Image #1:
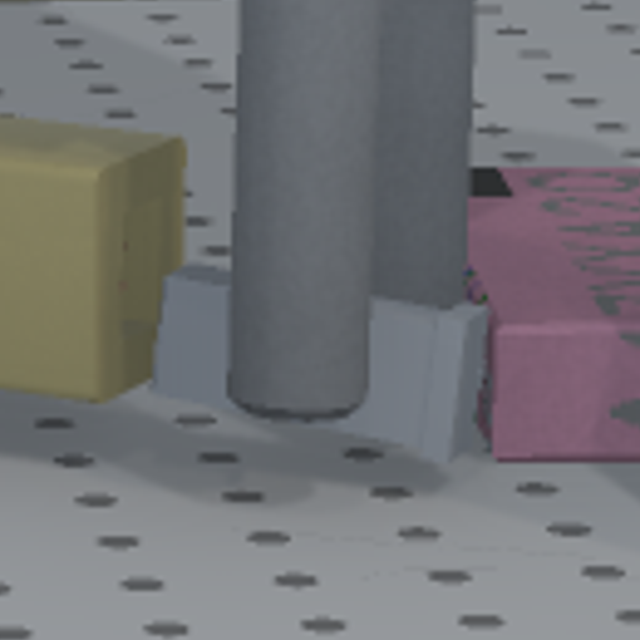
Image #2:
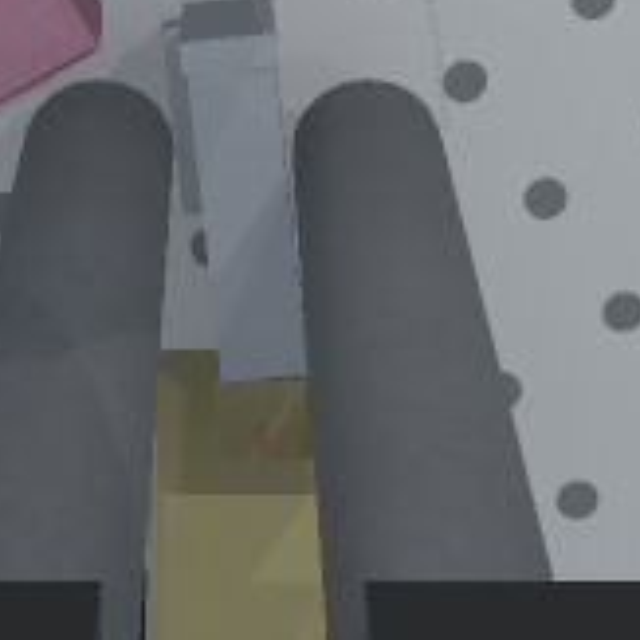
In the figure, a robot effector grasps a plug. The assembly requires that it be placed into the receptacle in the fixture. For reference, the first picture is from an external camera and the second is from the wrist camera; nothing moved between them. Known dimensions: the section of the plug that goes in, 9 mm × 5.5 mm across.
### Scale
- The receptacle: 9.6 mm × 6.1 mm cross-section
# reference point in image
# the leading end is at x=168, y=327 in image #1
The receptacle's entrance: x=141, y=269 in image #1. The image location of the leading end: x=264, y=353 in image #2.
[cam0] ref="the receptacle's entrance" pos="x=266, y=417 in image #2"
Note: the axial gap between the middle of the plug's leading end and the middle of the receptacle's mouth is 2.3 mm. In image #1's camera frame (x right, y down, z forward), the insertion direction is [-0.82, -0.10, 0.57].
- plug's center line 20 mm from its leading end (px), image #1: x=432, y=378
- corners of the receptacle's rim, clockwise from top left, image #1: x=122, y=213, x=160, y=197, x=159, y=324, x=121, y=341
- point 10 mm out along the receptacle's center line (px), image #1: x=265, y=285
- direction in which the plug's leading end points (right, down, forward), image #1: [-0.89, -0.17, 0.43]
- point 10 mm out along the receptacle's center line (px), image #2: x=272, y=272
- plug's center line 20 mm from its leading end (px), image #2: x=231, y=58
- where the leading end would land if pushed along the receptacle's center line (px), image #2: x=262, y=385
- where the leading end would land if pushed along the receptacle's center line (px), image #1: x=140, y=323
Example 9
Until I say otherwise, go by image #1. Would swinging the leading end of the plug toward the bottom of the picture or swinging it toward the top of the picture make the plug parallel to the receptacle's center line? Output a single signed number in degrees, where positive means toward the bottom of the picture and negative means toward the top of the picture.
+3.0
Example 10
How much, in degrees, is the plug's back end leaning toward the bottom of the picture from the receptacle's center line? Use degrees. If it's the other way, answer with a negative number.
+3.0
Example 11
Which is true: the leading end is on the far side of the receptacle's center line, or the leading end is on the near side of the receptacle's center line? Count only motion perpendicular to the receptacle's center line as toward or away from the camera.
far side
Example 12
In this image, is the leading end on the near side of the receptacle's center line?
no
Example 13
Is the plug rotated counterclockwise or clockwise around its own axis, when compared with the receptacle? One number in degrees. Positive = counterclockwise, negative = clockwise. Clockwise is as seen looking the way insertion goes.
-3.0
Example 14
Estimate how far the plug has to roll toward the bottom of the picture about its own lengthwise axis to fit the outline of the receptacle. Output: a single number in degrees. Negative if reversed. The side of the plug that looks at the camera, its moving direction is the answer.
+3.0
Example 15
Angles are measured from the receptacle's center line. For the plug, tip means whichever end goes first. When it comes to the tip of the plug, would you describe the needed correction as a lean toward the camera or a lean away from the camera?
Away
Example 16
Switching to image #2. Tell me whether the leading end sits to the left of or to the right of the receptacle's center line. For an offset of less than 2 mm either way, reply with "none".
none
